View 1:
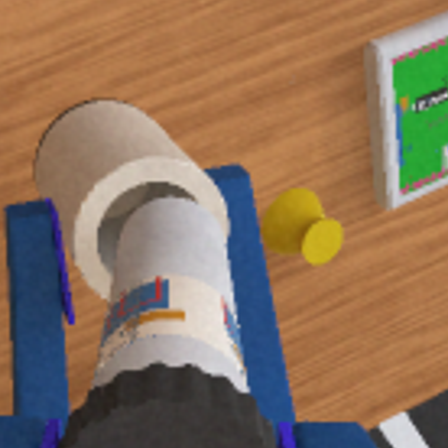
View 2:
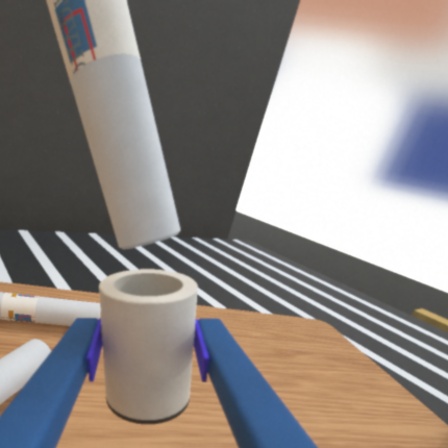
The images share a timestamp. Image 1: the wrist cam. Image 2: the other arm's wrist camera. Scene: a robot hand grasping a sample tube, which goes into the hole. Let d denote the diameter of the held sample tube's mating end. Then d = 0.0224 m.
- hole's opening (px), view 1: (152, 237)
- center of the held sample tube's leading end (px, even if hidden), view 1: (172, 249)
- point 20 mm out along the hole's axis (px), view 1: (178, 272)
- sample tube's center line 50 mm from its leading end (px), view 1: (170, 335)
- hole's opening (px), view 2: (148, 283)
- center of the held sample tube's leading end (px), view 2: (150, 241)
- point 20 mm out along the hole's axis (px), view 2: (148, 227)
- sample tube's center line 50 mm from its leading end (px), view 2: (108, 82)
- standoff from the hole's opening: 15 mm
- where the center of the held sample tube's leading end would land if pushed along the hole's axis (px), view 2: (149, 280)
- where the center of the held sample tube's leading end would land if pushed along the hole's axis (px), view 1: (153, 224)
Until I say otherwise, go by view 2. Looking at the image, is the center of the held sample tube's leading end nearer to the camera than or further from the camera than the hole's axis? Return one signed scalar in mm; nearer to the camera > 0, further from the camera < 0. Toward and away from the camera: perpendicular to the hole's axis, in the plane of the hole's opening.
-3
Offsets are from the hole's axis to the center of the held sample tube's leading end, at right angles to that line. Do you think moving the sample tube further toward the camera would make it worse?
No
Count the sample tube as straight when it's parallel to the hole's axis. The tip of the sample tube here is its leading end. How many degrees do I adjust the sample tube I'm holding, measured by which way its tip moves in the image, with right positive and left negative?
-15.6°
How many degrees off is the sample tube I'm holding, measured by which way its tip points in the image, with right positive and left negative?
15.6°
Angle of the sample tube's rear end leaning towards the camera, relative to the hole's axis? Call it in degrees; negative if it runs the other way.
-7.6
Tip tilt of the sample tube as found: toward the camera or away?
As found, the tip is tilted 7.6° toward the camera.
